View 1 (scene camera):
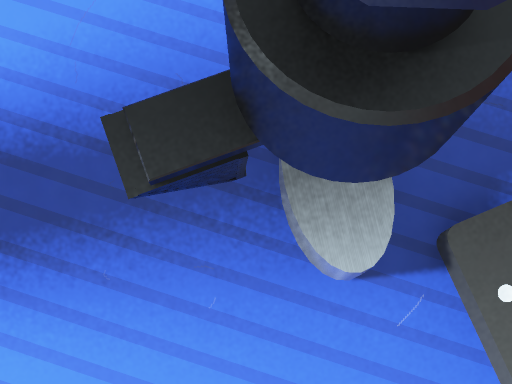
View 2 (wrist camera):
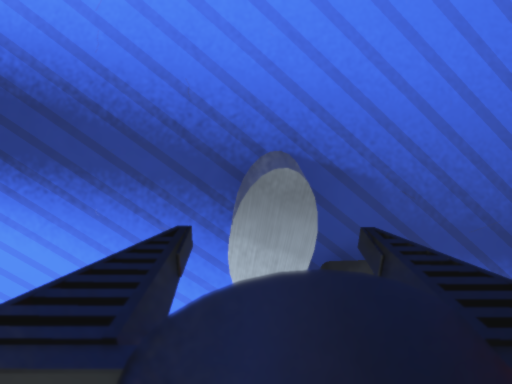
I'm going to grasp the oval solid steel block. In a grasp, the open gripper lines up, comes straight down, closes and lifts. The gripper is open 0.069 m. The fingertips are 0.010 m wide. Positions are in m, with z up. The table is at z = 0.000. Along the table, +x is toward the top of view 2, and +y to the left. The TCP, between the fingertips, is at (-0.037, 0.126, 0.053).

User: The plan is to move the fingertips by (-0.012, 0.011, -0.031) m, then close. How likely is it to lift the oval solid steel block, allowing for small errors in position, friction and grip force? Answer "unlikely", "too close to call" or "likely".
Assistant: likely
